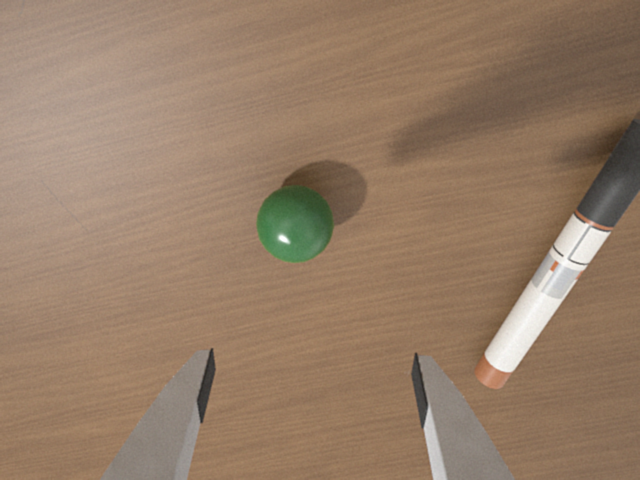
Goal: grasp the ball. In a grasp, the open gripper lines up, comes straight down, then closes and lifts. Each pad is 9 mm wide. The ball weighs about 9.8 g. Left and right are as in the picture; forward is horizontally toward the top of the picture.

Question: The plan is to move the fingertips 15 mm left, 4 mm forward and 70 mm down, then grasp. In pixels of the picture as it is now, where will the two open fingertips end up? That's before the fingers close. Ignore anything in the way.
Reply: [208, 222] and [349, 226]

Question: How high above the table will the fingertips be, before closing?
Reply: 17 mm

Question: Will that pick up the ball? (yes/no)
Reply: yes

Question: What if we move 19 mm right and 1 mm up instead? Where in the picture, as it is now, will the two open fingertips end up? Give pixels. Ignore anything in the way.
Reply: [279, 362] and [478, 367]

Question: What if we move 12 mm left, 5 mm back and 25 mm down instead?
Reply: [194, 314] and [364, 318]

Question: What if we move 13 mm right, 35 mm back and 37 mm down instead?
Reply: [277, 351] and [423, 355]

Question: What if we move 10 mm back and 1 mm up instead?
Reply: [218, 385] and [409, 389]

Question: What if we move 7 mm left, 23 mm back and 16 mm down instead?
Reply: [209, 372] and [377, 376]

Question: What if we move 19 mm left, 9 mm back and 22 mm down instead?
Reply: [172, 329] and [342, 333]

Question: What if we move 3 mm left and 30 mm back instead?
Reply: [217, 426] and [394, 430]
